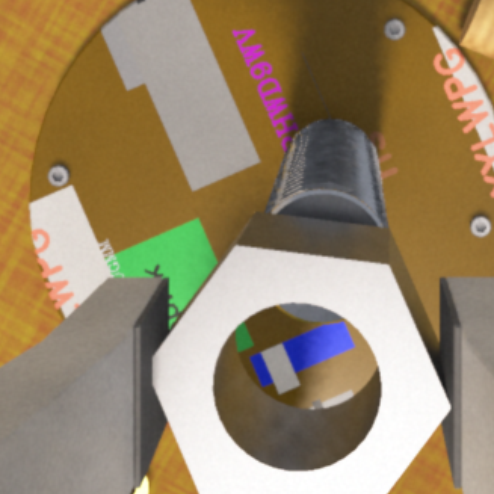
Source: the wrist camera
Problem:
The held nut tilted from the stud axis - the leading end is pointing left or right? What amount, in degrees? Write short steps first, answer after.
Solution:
Leading end at [309, 334]
20 mm back along its center line: [297, 386]
If it were straight, that would be at [303, 386]
The difference has a component of 6.6 px left
At about 6.93 px/mm, that's 6.6 / 6.93 = 1.0 mm
Its rear end leans asin(1.0 / 20) = 3° that way, so its leading end points right
Answer: right, 3 degrees

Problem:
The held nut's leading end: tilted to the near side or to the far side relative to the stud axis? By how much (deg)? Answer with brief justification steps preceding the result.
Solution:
Leading end at [309, 334]
20 mm back along its center line: [297, 386]
If it were straight, that would be at [303, 386]
The difference has a component of 0.8 px to the far side
At about 6.91 px/mm, that's 0.8 / 6.91 = 0.1 mm
Its rear end leans asin(0.1 / 20) = 0° that way
Answer: 0 degrees

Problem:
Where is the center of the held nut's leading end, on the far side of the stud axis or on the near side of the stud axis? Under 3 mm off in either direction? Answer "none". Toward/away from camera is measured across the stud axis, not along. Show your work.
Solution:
Leading end at [309, 334], stud at [322, 258]
Gap along the axis ≈ 3.9 mm
Pushed straight on, it lands at [310, 326]
Its miss has a component of 69.1 px to the far side
Scale that way ≈ 5.92 px/mm
Offset = 69.1 / 5.92 = 11.7 mm
Answer: far side
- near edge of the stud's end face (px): [329, 194]
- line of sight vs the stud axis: 16 degrees
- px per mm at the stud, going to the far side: 5.9
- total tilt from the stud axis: 3 degrees
